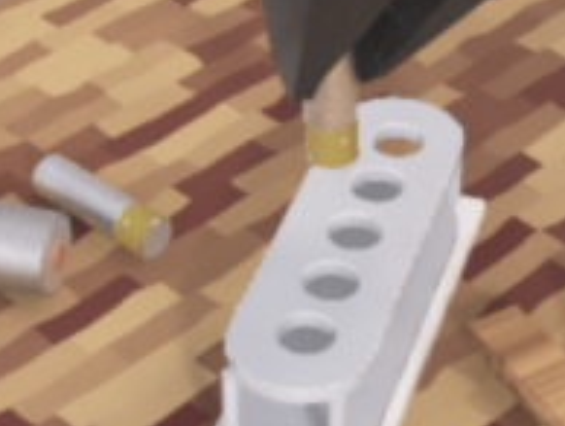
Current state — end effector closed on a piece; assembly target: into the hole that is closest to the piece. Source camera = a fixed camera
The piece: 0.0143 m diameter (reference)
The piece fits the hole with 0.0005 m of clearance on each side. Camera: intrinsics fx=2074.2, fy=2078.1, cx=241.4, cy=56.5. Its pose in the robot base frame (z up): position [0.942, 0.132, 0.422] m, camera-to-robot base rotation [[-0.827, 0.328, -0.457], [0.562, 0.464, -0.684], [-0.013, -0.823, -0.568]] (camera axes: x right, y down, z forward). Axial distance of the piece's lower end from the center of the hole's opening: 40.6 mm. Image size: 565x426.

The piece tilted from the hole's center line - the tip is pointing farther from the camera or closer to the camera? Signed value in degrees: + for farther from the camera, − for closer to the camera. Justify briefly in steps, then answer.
If it were straight, the piece would be seen about 53° from end-on
It's seen about 59° from end-on
Its tail end leans 59 - 53 = 6° farther from the camera, so its tip points closer to the camera
So: -6
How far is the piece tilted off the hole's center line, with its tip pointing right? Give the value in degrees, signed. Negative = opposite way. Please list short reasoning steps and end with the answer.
Tip at (332, 156)
20 mm back along its center line: (329, 91)
If it were straight, that would be at (333, 95)
The difference has a component of 4.6 px left
At about 3.8 px/mm, that's 4.6 / 3.8 = 1.2 mm
Its tail end leans asin(1.2 / 20) = 3° that way, so its tip points right
So: 3
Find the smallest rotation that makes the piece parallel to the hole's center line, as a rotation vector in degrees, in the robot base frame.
[-7, 1, 0]
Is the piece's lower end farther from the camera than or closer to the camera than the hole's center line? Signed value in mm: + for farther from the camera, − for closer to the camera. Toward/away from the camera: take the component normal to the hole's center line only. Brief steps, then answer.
Tip at (332, 156), hole at (331, 279)
Gap along the axis ≈ 40.6 mm
Pushed straight in, it lands at (330, 271)
Its miss has a component of 8.0 px farther from the camera
Scale that way ≈ 2.35 px/mm
Offset = 8.0 / 2.35 = 3.4 mm
So: 3.4
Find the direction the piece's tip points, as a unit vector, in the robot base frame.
[0.01, 0.12, -0.99]
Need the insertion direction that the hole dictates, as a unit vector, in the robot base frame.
[0.00, 0.00, -1.00]
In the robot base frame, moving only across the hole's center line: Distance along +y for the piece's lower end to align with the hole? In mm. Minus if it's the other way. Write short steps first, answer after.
Move right ≈ 0.2 mm, along [-0.80, 0.60, 0.00]
Move farther from the camera ≈ -3.4 mm, along [-0.60, -0.80, 0.00]
y: 0.2 × 0.6 + -3.4 × -0.8 = 2.8 mm
So: 2.8
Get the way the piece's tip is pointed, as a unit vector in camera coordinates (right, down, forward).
[0.07, 0.88, 0.48]
